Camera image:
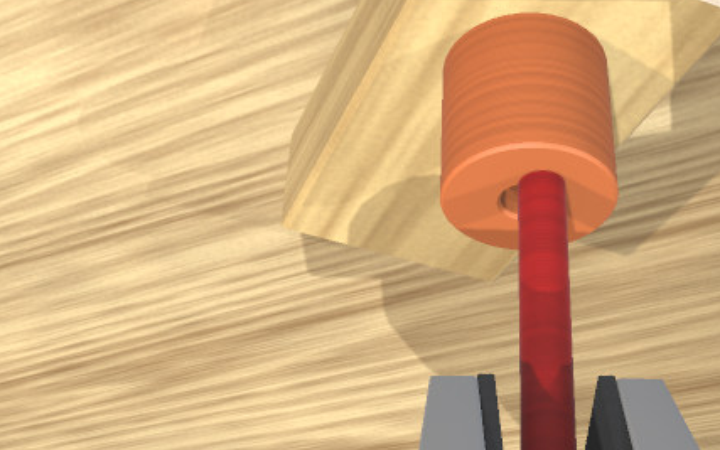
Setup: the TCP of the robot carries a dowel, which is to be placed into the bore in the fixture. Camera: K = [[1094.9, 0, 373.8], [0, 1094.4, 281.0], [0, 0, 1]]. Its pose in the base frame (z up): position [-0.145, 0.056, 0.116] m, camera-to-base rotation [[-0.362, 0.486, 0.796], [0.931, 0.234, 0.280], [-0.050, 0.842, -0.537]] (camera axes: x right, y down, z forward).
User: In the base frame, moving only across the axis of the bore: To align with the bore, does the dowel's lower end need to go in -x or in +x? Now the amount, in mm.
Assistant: 4 mm +x
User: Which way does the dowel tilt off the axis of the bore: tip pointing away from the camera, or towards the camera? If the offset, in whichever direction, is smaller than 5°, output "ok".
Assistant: ok
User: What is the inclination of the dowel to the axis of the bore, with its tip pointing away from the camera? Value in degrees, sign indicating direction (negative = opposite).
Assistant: 1
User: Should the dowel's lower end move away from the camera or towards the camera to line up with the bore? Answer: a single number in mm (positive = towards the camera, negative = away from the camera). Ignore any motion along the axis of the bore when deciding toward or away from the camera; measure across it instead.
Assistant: -3
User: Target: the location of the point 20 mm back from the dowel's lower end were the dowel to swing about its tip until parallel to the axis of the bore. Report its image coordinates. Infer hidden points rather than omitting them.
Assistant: (547, 342)
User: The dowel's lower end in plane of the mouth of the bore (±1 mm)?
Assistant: yes
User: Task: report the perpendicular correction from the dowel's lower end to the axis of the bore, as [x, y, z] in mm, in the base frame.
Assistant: [3.6, 0.3, 0.0]
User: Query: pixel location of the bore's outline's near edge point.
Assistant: (527, 185)
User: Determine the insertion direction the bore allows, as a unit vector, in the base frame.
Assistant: [0.00, 0.00, -1.00]
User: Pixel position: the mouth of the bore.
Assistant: (528, 202)
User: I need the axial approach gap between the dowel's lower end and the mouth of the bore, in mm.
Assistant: 0
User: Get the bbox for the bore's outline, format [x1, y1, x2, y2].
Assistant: [500, 185, 556, 218]
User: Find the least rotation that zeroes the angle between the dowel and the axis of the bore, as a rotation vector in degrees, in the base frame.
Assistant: [-1, 1, 0]
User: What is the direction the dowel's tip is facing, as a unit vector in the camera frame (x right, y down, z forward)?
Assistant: [0.06, -0.83, 0.55]
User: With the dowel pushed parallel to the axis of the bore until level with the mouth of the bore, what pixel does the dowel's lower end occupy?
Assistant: (541, 184)
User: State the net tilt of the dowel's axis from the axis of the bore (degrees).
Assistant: 1
